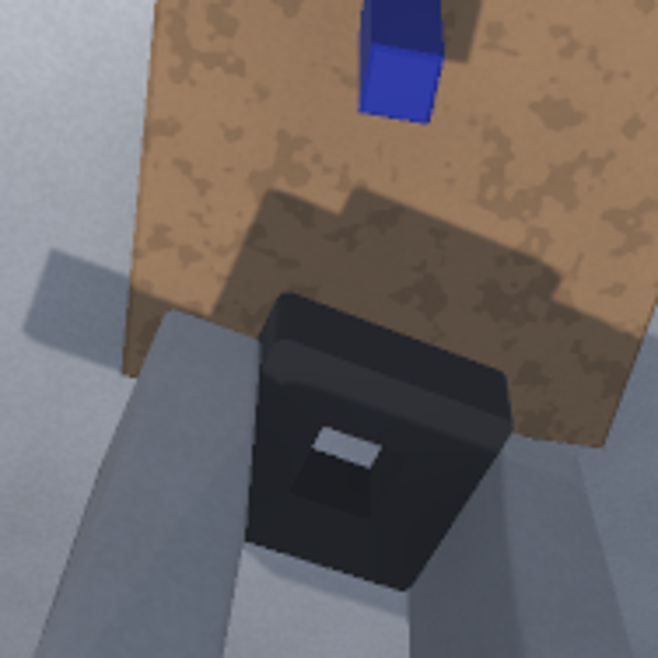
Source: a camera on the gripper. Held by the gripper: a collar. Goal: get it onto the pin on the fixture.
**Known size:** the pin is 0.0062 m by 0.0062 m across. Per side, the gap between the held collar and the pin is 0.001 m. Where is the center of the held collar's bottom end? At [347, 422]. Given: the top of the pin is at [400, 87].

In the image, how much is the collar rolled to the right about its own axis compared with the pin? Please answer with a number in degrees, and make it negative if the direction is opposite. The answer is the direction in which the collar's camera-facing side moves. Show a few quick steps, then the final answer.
Across its leading end, its midline runs from [235, 383] to [455, 460]
Matched to the pin, that would run from [227, 405] to [465, 439]
So it's rolled about 14° to the right
Final answer: 14

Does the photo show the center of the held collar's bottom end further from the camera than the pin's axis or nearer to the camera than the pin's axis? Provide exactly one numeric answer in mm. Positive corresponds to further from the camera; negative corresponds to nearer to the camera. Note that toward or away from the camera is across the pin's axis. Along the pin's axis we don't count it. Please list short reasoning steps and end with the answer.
Leading end at [347, 422], pin at [400, 87]
Gap along the axis ≈ 7.7 mm
Pushed straight on, it lands at [348, 374]
Its miss has a component of 286.3 px further from the camera
Scale that way ≈ 9.66 px/mm
Offset = 286.3 / 9.66 = 29.6 mm
Final answer: 29.6

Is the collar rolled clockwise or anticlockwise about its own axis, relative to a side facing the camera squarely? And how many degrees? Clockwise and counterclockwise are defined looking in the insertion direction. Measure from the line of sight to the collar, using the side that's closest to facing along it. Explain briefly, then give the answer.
Across its leading end, its midline runs from [235, 383] to [455, 460]
Square to the camera, that would run from [227, 422] to [468, 423]
So it's rolled about 24° clockwise
Final answer: 24° clockwise
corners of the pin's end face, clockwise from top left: [375, 50], [439, 62], [425, 122], [363, 111]
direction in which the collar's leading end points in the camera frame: [0.00, -0.66, 0.75]
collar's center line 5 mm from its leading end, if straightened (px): [346, 456]
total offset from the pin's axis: 30.0 mm
